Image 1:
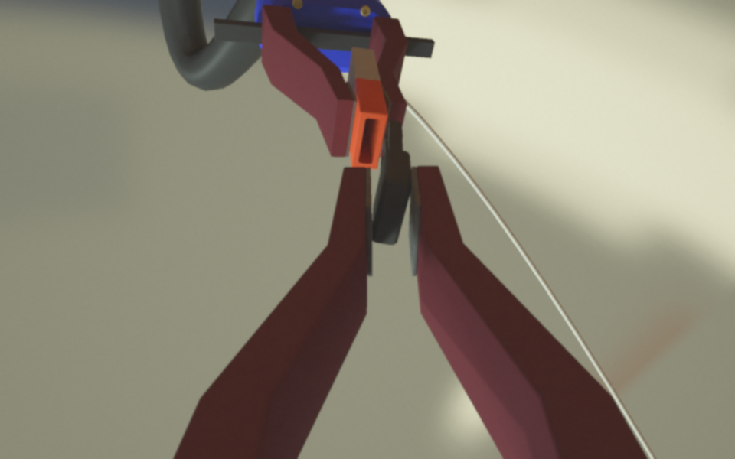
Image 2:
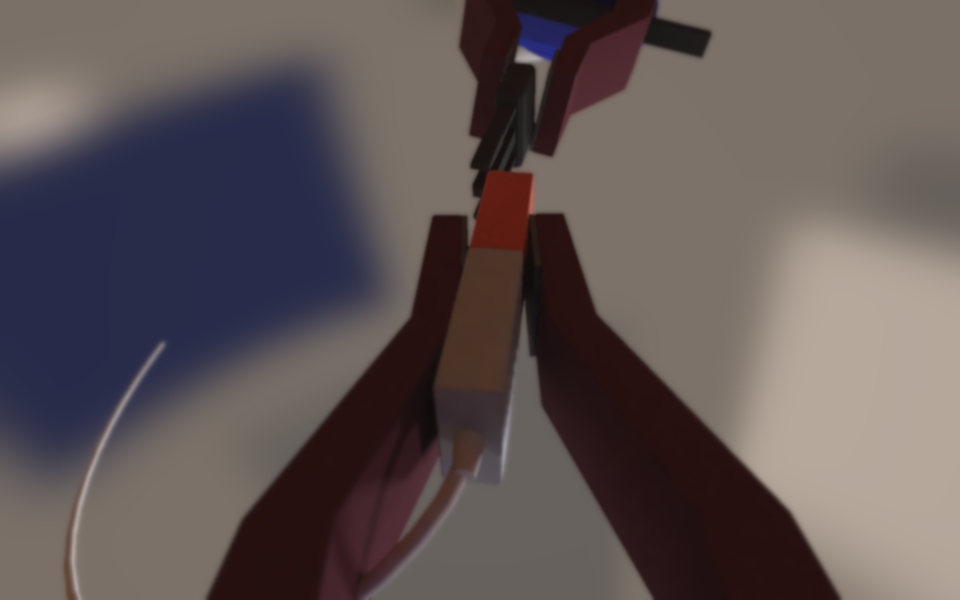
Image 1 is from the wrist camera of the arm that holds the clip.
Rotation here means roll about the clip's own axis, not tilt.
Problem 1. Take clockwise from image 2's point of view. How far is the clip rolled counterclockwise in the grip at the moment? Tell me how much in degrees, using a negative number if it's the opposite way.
11

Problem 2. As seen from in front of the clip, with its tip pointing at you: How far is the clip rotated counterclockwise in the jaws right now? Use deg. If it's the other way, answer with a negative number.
11

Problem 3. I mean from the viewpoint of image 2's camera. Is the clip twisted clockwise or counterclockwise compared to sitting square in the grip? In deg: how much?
Counterclockwise, 11 degrees

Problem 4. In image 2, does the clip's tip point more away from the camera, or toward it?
Toward

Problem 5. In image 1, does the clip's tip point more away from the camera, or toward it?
Away

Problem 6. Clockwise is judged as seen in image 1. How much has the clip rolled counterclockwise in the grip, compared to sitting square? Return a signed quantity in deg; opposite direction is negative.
-11
